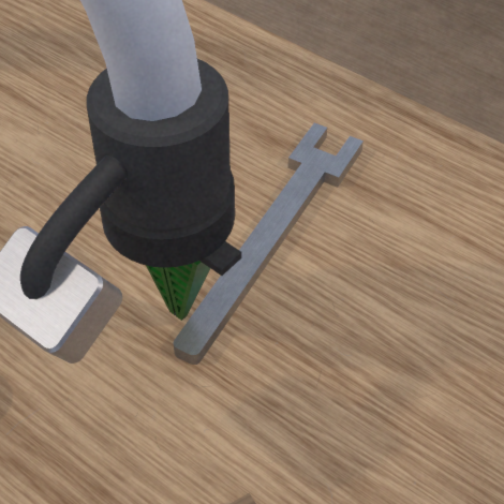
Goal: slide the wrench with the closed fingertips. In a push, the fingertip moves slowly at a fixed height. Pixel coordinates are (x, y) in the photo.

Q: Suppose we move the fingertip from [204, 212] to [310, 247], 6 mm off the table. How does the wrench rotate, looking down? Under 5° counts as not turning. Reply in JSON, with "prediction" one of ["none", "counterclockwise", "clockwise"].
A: {"prediction": "counterclockwise"}
